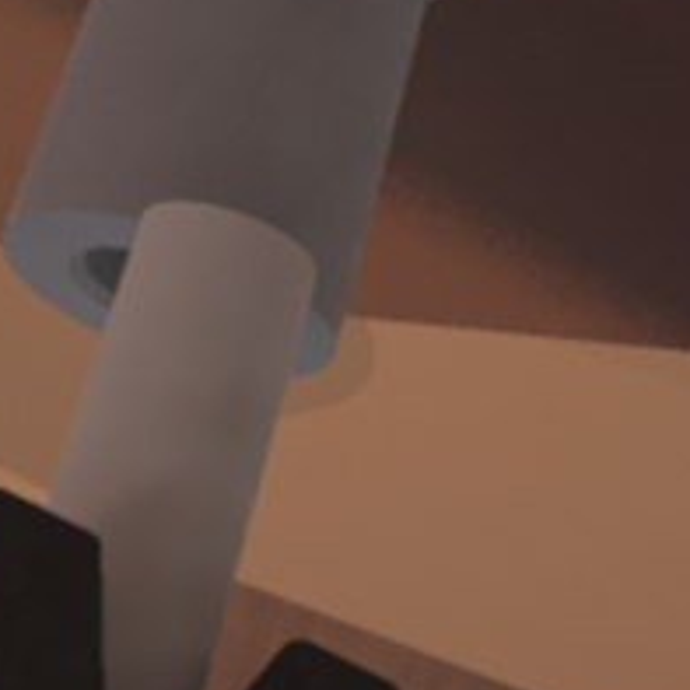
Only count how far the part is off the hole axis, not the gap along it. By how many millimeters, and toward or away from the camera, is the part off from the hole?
12.4 mm toward the camera.

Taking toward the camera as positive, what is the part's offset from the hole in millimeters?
12.4 mm

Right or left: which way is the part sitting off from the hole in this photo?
right
